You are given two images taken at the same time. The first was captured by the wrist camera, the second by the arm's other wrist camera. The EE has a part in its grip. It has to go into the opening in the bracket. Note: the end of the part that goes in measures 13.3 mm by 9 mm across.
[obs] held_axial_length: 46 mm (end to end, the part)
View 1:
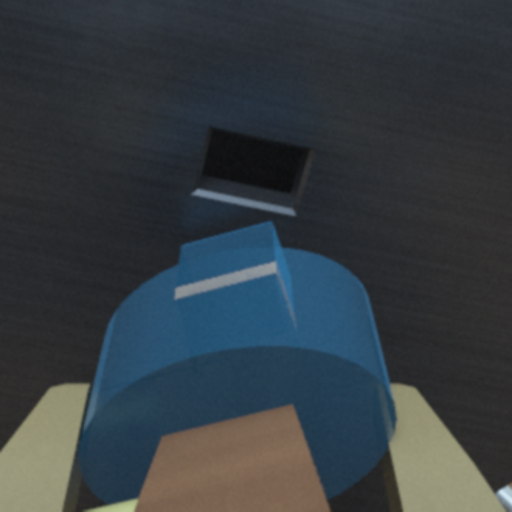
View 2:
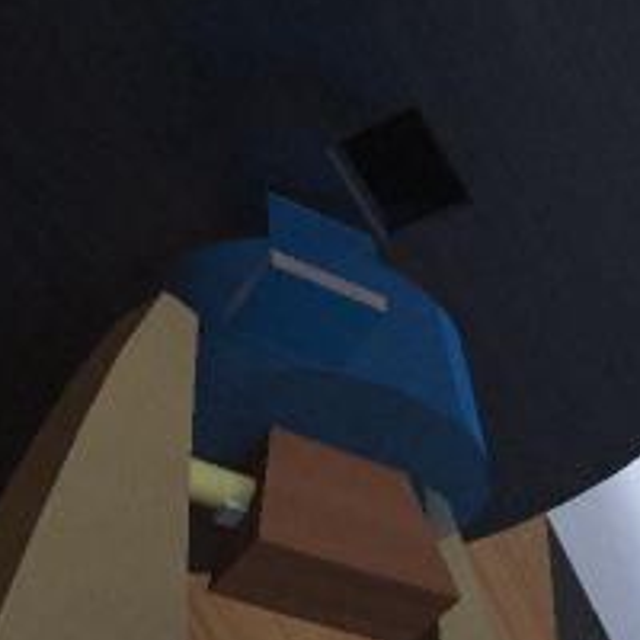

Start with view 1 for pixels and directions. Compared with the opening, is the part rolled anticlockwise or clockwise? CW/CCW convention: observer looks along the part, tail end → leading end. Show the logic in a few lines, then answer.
Across its leading end, its midline runs from [193, 269] to [279, 246]
Matched to the opening, that would run from [192, 249] to [279, 267]
So it's rolled about 31° anticlockwise
So: anticlockwise
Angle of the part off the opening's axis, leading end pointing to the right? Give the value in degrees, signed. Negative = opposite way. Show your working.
Leading end at [236, 258]
30 mm back along its center line: [235, 423]
If it were straight, that would be at [237, 423]
The difference has a component of 2.0 px to the left
At about 9.47 px/mm, that's 2.0 / 9.47 = 0.2 mm
Its tail end leans asin(0.2 / 30) = 0° that way
So: 0
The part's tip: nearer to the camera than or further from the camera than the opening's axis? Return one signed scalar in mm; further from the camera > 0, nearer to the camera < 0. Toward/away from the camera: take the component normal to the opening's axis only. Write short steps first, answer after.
View 1: leading end at [236, 258], opening at [253, 172]
View 2: leading end at [298, 241], opening at [400, 177]
Let g be the gap along the axis, d the offset away from view 1's camera, and s the offset to the right in view 1
s ≈ -2.8 mm
In view 1 it looks 11.9 mm out along the axis: 0.47 g + 0.88 d + 0.02 s = 11.9
In view 2 it looks -12.2 mm across the axis (right is positive): -0.87 d + 0.5 s = -12.2
Solving: g = 2.2 mm, d = 12.4 mm
So: +12.4
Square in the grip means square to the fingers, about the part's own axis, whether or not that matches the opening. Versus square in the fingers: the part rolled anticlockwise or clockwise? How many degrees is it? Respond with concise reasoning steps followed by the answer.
Across its leading end, its midline runs from [193, 269] to [279, 246]
Square in the fingers, that would run from [191, 257] to [280, 258]
So it's rolled about 18° anticlockwise
So: 18 degrees anticlockwise
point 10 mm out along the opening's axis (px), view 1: [255, 209]
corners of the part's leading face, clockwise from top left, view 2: [267, 191], [369, 236], [327, 289], [227, 246]
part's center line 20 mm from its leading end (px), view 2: [312, 372]
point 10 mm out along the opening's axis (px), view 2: [414, 236]
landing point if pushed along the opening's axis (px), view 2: [296, 229]
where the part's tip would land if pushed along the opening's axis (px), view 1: [236, 249]
